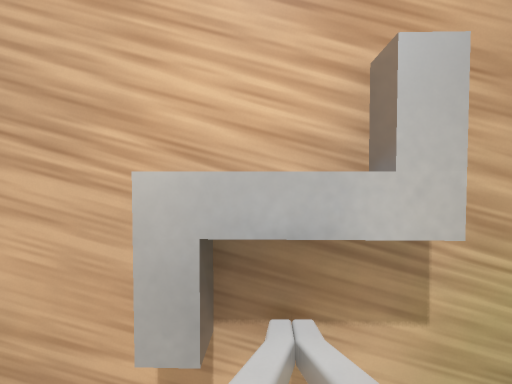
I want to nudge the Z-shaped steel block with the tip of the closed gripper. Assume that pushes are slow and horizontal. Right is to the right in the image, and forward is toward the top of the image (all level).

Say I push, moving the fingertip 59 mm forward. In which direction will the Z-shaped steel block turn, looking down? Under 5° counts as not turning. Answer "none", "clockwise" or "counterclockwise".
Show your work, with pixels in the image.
The push goes from (291, 332) to (292, 193).
In the image, it goes mostly up.
The center of mass is at (292, 202).
The push's line passes through the center of mass.
Pushing up, through the center of mass, slides it with almost no turn.
Answer: none
